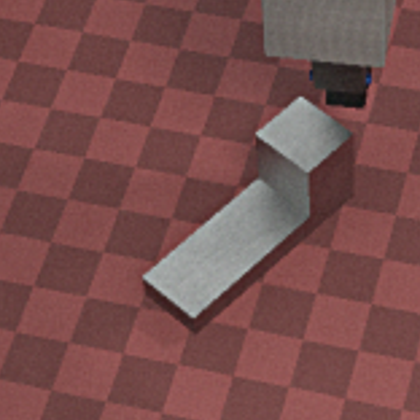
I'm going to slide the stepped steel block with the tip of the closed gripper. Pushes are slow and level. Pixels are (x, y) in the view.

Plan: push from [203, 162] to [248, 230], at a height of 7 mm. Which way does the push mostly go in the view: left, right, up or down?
down

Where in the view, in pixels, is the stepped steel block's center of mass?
[272, 203]

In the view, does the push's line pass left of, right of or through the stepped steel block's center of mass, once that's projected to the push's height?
Left of it

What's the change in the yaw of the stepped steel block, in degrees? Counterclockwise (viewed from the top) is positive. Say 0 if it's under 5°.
24
